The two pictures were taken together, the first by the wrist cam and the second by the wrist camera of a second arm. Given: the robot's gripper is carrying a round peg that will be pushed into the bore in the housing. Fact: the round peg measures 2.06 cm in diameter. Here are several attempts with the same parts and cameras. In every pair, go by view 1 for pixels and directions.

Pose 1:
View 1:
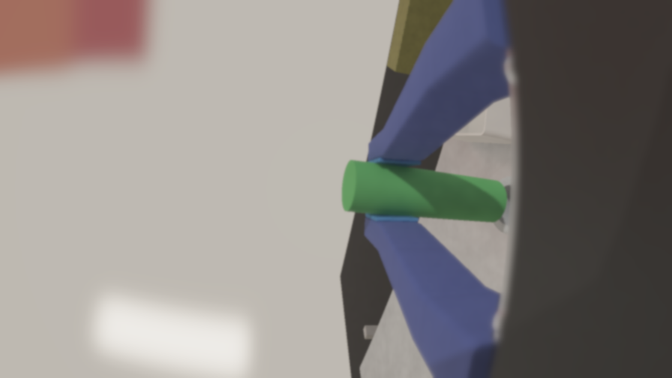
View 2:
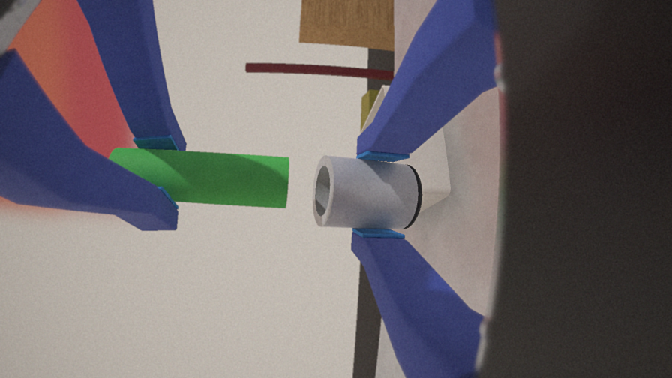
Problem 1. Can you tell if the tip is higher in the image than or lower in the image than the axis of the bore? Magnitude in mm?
higher, 1.5 mm
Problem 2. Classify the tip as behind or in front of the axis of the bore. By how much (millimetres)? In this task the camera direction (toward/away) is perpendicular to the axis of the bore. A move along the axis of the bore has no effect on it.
in front, 1.8 mm
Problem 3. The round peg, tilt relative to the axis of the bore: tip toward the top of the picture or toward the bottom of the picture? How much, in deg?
down, 2°
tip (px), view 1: (492, 201)
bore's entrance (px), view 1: (509, 205)
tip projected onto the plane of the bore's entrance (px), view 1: (512, 202)
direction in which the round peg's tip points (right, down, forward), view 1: [0.97, 0.10, 0.22]

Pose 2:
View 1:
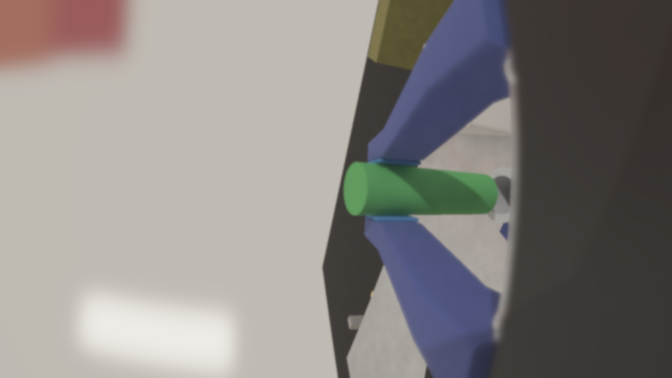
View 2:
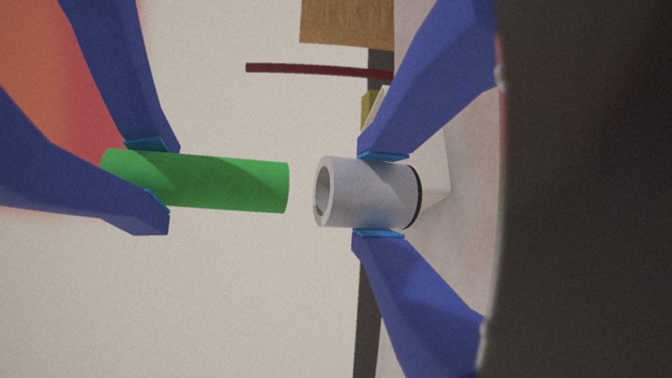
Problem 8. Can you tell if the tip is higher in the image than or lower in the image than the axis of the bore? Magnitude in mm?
0.0 mm
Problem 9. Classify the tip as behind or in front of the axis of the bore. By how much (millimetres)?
0.0 mm
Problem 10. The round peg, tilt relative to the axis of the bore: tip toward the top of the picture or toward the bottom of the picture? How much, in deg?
0°
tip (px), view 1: (482, 194)
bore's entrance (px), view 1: (501, 195)
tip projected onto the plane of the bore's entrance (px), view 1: (501, 195)
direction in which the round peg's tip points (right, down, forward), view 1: [0.92, 0.04, 0.39]
